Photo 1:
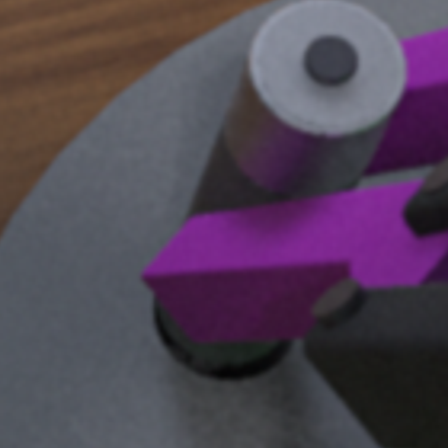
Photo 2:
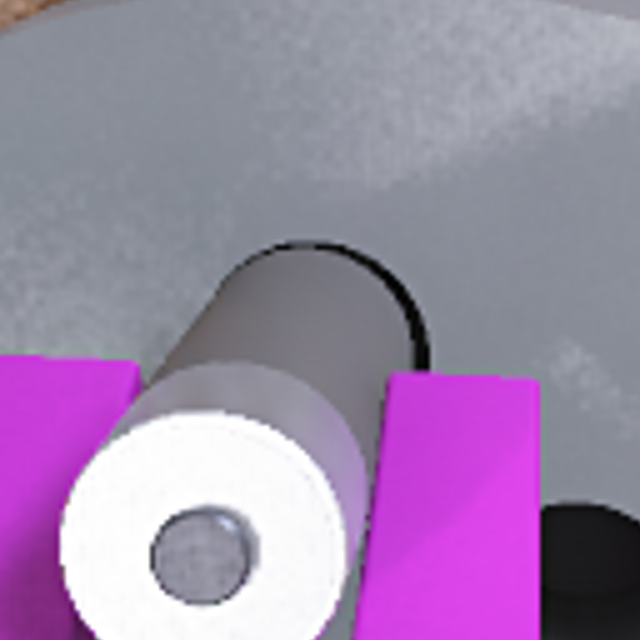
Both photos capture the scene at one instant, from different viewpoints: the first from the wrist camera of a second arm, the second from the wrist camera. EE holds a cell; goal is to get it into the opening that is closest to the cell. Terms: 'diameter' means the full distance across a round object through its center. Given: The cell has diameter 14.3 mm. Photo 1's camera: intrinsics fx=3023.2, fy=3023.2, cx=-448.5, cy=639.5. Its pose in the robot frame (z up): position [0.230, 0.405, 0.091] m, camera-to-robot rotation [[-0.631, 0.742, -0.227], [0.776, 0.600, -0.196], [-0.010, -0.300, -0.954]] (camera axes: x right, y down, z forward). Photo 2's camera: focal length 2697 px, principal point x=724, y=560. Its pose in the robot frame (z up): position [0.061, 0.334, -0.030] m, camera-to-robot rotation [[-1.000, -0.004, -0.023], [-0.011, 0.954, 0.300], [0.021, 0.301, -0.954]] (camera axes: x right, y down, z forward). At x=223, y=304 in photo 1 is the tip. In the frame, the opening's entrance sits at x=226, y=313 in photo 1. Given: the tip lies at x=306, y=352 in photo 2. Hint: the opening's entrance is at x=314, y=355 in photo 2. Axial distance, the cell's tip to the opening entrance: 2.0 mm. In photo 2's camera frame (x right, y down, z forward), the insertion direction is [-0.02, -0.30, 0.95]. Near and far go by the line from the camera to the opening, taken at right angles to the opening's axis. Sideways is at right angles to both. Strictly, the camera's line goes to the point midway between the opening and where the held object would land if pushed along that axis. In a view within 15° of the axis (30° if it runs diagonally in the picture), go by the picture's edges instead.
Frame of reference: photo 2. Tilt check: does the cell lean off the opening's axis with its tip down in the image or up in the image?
down
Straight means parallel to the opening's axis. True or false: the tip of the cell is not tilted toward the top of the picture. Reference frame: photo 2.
True
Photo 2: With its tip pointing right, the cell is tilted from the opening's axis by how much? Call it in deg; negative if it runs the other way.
-1
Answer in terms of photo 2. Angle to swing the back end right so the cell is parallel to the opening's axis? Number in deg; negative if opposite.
-1
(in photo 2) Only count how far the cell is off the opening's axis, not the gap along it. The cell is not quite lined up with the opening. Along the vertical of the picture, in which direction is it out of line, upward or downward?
Upward
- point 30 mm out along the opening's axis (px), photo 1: x=288, y=190
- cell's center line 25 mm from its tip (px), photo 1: x=272, y=193
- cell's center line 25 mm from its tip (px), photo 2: x=262, y=437
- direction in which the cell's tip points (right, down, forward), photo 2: [-0.05, -0.27, 0.96]
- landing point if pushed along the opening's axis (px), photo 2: x=310, y=345
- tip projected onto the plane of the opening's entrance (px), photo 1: x=219, y=312
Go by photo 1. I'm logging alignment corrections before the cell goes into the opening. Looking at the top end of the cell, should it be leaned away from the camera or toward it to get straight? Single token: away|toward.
toward
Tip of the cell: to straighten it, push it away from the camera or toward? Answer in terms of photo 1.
Away
